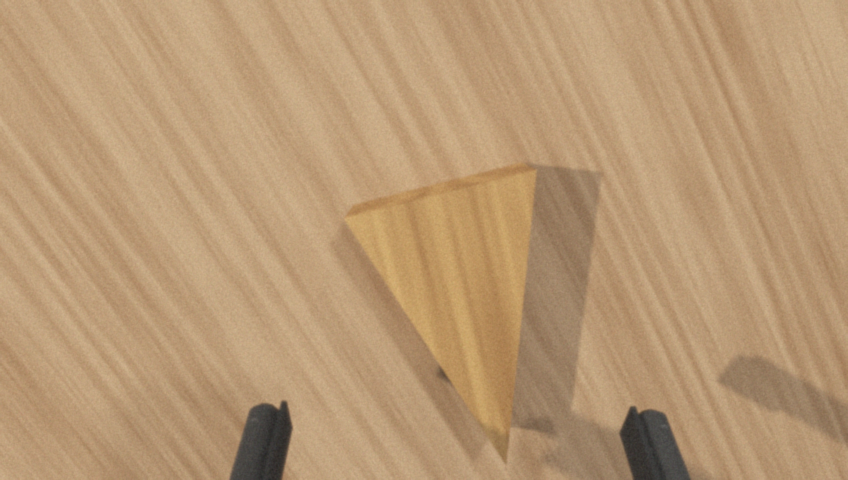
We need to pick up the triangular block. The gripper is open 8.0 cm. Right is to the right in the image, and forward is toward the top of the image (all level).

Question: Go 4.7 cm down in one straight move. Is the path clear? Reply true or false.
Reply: false
